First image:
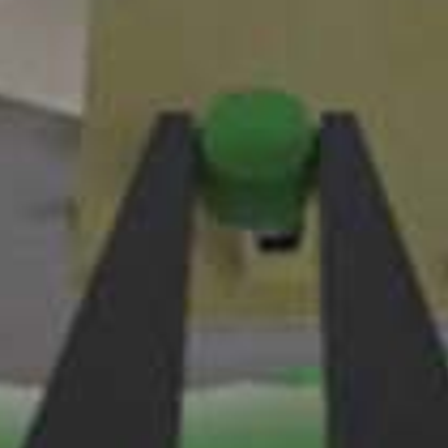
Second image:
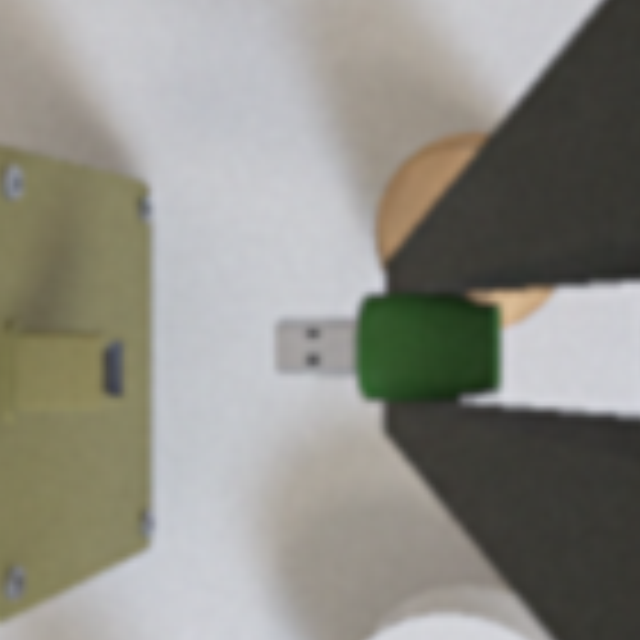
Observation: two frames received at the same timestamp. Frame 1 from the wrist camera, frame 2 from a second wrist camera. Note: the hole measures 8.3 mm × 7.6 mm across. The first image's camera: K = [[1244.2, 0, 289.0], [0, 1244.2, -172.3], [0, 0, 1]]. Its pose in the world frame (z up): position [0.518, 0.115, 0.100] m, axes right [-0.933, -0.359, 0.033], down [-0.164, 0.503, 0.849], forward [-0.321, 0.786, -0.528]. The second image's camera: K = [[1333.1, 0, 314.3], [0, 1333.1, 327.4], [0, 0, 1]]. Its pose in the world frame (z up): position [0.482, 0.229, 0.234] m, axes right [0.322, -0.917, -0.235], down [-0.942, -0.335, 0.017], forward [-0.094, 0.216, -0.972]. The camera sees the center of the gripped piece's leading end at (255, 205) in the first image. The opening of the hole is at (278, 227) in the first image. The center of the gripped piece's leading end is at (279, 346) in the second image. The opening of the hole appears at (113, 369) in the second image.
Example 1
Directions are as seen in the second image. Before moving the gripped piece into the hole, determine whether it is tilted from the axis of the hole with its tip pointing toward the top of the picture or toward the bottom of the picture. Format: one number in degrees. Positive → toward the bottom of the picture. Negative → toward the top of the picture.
0

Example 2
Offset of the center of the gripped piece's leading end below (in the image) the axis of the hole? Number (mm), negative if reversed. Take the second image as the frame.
-3

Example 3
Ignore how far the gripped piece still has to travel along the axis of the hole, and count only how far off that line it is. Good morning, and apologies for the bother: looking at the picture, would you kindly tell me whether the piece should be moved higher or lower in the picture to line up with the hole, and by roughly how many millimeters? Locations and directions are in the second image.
Lower, by 3 mm

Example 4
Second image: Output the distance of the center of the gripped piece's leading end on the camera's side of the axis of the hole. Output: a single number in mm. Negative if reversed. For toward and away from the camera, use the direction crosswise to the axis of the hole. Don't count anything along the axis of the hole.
+4

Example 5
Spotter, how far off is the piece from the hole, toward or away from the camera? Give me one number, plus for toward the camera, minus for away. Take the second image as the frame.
+4 mm

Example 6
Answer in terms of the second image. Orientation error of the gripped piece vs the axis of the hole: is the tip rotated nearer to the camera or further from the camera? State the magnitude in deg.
0°
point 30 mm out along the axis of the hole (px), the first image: (282, 169)
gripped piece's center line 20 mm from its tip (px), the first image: (256, 160)
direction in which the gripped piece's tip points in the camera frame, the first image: [-0.03, 0.53, 0.85]
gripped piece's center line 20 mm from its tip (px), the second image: (421, 347)
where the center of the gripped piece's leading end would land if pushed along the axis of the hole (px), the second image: (103, 346)
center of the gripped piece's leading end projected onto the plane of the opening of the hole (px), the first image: (255, 252)

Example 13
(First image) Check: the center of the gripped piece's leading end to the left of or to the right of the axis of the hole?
left

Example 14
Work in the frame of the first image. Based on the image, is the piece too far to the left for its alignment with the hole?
Yes
